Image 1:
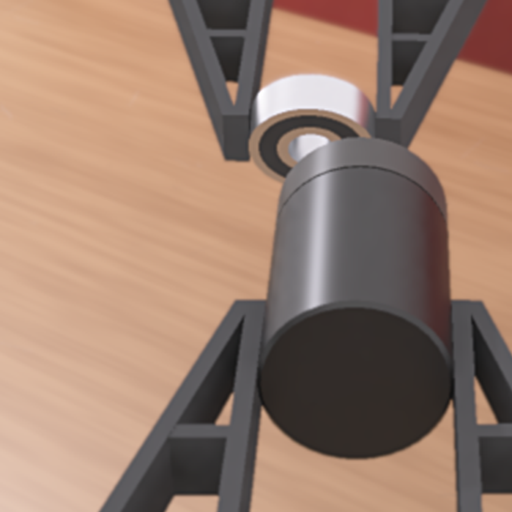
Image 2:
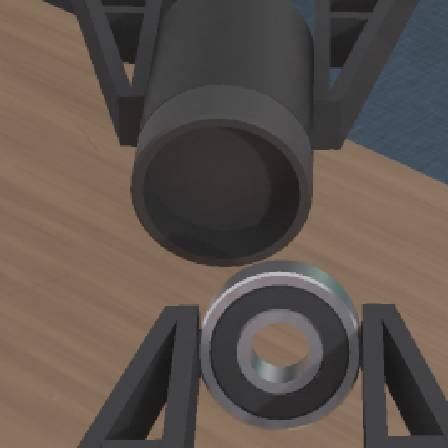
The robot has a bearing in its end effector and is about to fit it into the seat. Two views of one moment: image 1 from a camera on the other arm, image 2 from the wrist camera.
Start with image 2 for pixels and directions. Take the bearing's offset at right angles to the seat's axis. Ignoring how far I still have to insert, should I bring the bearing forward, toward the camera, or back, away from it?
I should bring it forward.
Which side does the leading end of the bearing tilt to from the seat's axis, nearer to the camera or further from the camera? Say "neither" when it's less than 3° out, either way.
Further
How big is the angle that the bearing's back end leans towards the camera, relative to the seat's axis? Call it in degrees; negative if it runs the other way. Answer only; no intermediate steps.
+21
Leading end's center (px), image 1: (312, 150)
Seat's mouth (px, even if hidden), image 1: (362, 210)
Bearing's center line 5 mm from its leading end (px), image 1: (313, 122)
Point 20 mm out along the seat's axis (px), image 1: (366, 135)
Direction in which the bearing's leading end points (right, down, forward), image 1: [0.01, 0.81, -0.59]
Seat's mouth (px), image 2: (221, 194)
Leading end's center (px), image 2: (281, 337)
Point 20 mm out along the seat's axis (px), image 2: (212, 291)
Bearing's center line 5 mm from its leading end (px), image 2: (280, 349)
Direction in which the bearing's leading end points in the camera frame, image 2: [-0.09, -0.21, 0.97]
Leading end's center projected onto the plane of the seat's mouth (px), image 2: (285, 223)
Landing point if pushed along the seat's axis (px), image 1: (303, 237)
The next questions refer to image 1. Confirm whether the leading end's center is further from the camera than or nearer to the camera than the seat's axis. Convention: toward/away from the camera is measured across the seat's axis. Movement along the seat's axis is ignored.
Further
